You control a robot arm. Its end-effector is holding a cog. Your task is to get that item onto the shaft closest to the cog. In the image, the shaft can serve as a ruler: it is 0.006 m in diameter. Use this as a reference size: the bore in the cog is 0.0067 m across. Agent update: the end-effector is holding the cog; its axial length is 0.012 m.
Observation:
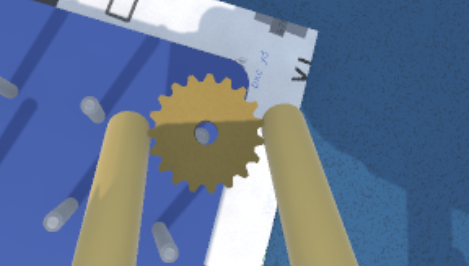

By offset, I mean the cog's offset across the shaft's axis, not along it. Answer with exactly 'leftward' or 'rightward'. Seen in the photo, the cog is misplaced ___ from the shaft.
leftward
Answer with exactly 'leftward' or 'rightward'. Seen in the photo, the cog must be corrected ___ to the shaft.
rightward
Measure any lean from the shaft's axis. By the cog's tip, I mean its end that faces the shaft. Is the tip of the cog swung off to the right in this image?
Yes.
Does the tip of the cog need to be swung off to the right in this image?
No.
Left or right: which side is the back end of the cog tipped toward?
Left
